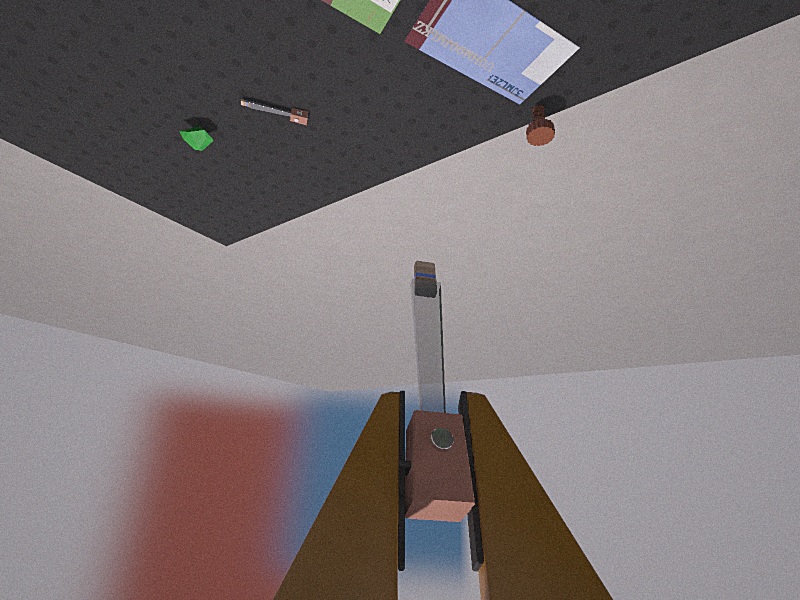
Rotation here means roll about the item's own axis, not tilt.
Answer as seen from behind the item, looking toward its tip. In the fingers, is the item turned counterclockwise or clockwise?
clockwise
